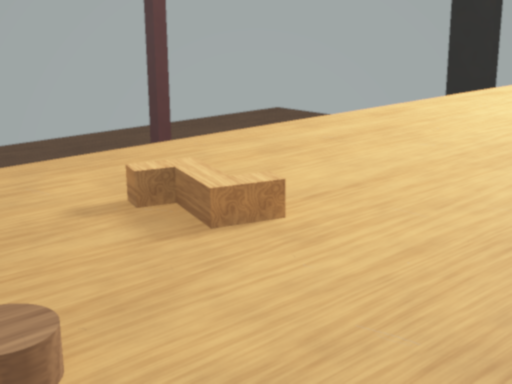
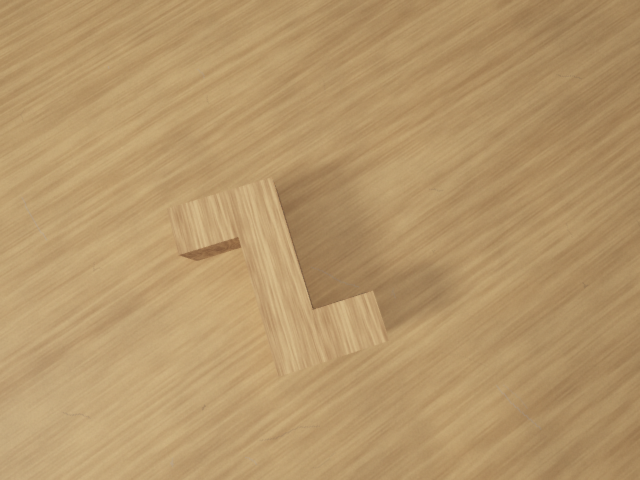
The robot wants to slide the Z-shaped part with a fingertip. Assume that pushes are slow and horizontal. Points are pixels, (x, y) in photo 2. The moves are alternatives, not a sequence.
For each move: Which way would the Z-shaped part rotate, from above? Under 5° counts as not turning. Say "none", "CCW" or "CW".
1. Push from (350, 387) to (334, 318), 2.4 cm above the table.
CCW
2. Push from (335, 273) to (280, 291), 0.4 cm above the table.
CW
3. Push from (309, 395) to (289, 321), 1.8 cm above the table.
none
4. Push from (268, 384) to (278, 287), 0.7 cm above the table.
CCW
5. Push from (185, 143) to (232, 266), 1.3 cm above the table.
CCW
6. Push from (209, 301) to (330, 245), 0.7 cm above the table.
CW
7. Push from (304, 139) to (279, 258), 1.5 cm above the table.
CCW
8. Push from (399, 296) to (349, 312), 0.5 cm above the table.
CW
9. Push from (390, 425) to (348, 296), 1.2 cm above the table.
CCW
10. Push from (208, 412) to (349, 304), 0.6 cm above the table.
CCW
